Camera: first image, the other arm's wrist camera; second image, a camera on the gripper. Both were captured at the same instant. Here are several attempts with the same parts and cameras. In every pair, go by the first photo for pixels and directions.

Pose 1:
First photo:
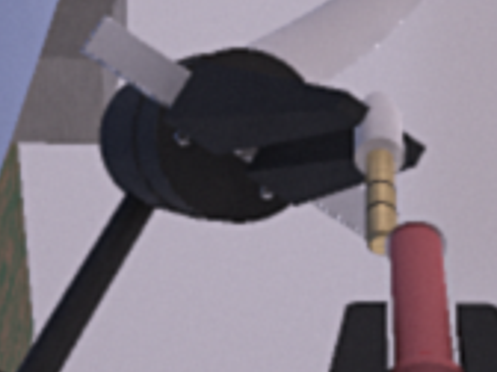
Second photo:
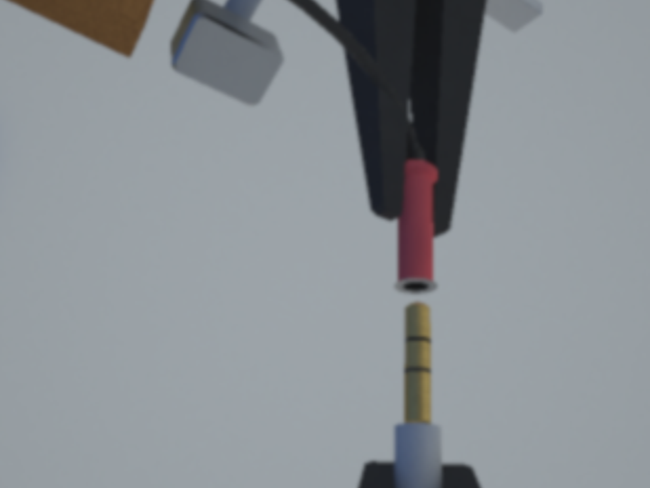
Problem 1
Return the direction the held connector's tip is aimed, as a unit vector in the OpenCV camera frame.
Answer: [-0.05, 0.48, -0.87]

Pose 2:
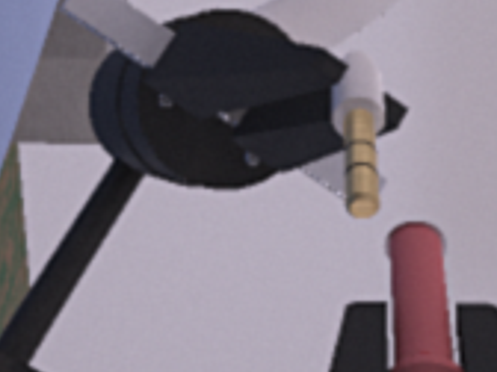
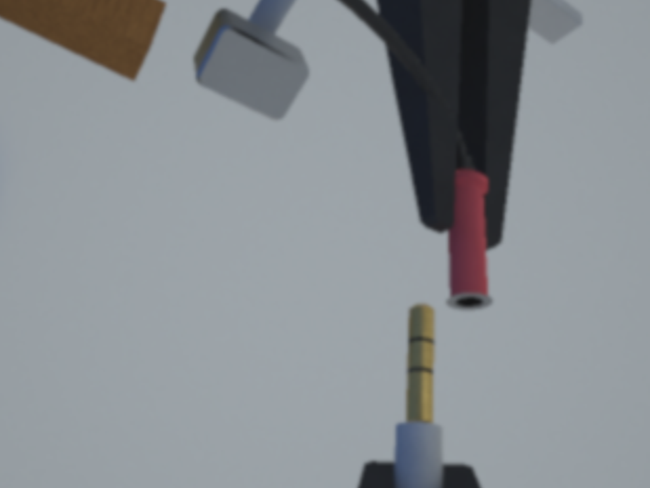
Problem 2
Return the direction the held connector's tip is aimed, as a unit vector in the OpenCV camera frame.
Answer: [-0.02, 0.50, -0.87]

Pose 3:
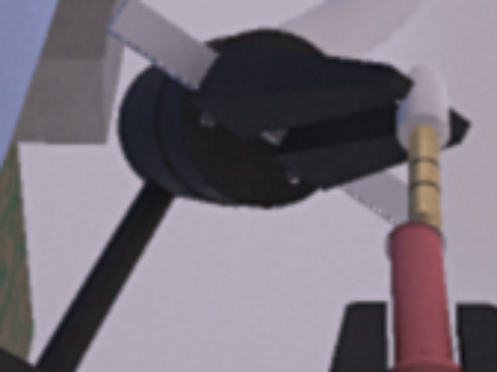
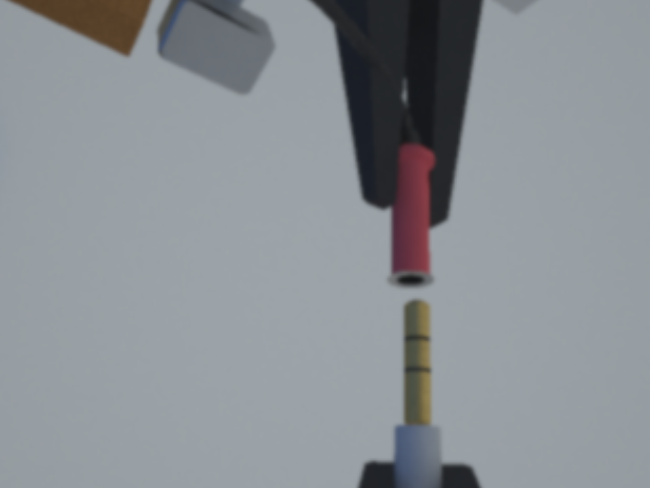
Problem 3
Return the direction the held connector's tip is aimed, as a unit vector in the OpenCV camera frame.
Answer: [-0.09, 0.52, -0.85]

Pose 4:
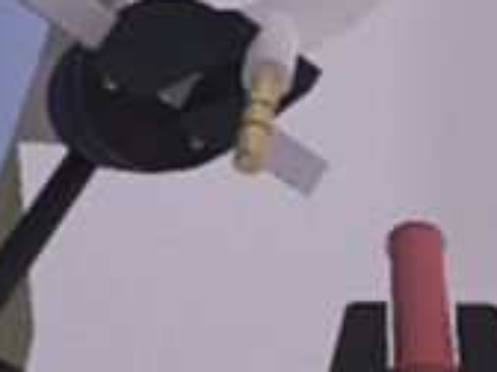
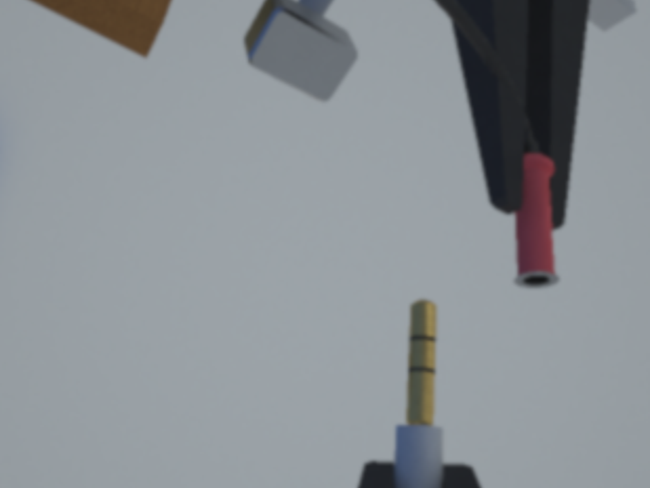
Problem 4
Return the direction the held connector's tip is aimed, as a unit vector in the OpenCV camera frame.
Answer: [-0.08, 0.54, -0.84]

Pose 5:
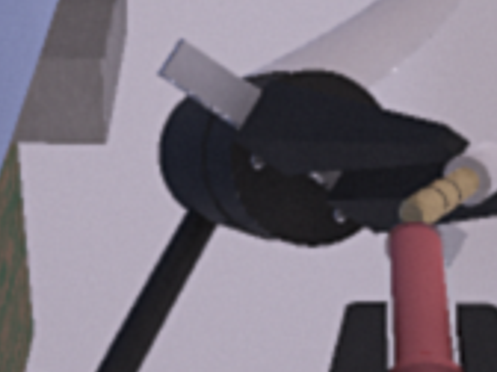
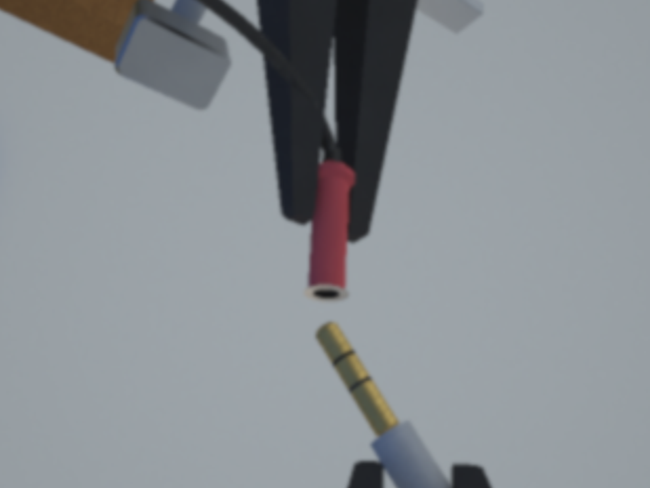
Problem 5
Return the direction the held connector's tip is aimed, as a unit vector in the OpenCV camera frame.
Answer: [-0.49, 0.12, -0.87]
